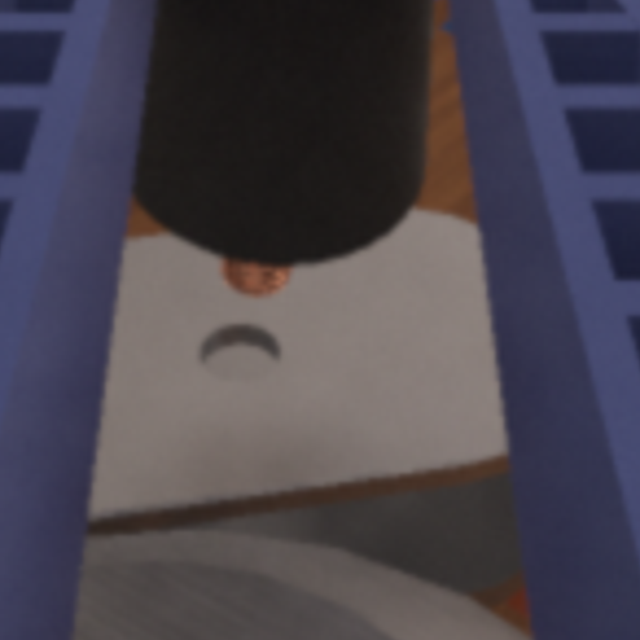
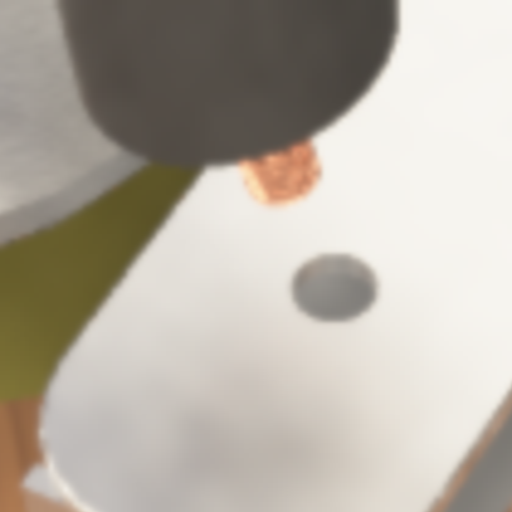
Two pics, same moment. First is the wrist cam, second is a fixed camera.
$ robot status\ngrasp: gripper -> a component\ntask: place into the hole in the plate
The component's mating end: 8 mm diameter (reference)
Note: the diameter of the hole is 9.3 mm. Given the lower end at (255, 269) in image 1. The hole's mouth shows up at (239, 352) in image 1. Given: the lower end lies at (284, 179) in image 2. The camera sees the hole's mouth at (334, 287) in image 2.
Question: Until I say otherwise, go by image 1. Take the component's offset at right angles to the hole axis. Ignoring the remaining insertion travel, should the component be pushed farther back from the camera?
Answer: Yes.

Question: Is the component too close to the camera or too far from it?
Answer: Too close

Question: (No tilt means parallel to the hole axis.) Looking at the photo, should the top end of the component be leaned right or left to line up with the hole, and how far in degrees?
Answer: Left, 6°

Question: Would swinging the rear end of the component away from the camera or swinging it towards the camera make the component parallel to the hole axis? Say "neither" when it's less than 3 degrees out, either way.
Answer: Away
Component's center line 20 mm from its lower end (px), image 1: (272, 135)
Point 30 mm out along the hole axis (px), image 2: (324, 80)
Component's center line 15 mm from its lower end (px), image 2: (247, 71)
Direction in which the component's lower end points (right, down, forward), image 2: [0.20, 0.45, 0.87]
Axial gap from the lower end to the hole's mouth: 15.1 mm
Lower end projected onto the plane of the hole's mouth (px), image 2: (291, 279)
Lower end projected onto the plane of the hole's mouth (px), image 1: (256, 379)
